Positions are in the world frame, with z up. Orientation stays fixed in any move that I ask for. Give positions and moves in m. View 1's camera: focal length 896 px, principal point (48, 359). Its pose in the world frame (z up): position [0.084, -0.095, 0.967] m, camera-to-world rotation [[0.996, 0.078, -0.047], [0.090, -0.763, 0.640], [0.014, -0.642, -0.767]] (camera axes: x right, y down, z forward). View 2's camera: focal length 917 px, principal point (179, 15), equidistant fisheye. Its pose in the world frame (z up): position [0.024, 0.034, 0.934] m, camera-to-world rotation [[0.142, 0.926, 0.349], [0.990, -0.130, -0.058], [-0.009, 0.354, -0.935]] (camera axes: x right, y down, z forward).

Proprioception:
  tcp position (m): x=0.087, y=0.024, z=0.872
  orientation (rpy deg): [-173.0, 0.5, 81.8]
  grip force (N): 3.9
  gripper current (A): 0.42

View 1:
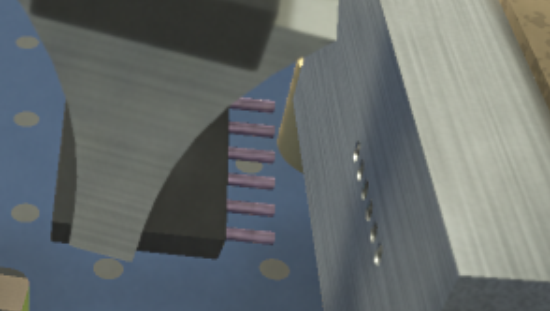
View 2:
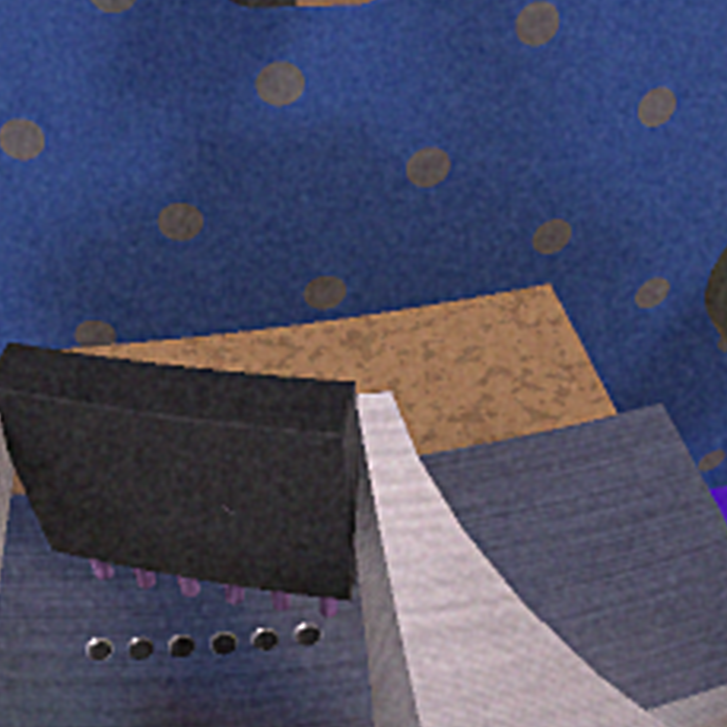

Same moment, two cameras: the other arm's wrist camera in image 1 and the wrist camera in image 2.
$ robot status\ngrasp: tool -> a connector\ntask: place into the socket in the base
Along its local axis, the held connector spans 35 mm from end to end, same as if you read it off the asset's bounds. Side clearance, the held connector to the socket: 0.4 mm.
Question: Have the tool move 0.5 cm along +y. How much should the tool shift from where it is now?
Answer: x=0.000, y=0.005, z=0.000
